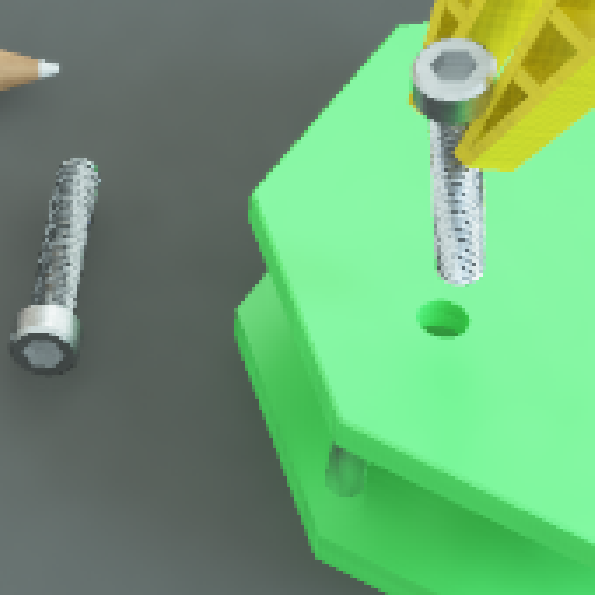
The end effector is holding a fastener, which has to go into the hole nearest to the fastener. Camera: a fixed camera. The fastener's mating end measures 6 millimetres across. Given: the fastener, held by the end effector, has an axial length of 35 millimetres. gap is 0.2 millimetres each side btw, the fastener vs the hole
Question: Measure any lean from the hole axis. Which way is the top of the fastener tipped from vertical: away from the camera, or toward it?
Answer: toward
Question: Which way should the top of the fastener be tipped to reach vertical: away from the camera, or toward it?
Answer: away
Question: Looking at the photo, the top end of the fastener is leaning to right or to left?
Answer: left
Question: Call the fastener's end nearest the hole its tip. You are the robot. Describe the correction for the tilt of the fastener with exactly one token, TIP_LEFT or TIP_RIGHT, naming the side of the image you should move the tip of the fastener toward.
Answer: TIP_LEFT
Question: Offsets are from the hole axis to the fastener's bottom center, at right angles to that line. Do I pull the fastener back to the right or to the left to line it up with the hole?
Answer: left
